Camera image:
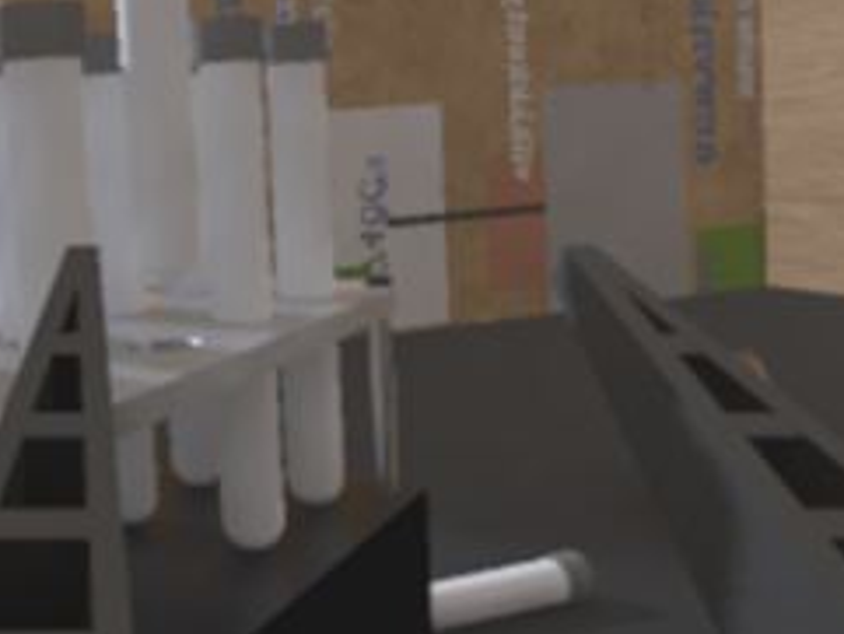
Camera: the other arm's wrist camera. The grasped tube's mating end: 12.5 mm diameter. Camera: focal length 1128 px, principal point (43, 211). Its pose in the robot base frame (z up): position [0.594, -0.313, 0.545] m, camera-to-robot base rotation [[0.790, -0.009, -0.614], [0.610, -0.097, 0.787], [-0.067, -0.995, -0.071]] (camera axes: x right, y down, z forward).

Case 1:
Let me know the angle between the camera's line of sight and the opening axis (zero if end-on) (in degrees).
79 degrees
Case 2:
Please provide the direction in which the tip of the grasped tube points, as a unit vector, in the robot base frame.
[0.00, 0.00, -1.00]
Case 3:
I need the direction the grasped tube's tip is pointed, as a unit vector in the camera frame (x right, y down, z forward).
[0.07, 1.00, 0.07]
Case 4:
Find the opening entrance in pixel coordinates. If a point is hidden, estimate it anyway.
(162, 344)
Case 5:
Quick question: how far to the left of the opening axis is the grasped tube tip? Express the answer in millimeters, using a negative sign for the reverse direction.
-1.8
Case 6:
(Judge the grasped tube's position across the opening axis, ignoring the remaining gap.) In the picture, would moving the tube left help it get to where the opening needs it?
Yes
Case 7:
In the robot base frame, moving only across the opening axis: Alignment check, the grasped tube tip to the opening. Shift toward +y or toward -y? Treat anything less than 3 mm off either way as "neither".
neither
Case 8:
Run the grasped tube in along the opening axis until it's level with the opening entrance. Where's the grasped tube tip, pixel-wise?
(172, 343)
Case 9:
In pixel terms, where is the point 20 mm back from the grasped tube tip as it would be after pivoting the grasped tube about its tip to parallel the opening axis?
(162, 170)
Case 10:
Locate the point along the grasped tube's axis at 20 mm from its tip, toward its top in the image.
(162, 170)
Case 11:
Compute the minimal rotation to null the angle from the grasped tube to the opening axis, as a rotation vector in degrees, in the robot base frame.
[0, 0, 0]
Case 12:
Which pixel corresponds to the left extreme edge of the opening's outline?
(126, 346)
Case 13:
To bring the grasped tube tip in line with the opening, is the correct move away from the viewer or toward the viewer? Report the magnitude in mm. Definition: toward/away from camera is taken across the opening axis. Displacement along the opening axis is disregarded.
Can't tell exactly from this view: probably between 6.0 mm toward and 8.0 mm away. I'd look again from closer, or from another side.
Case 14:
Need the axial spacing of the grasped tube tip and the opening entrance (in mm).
11.8 mm
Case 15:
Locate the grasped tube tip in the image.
(168, 279)
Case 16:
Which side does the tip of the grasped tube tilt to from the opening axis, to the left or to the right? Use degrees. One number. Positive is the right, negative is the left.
0
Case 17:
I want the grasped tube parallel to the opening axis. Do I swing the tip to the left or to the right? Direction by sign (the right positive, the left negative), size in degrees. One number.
0
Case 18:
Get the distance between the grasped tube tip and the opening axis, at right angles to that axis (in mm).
2.1 mm
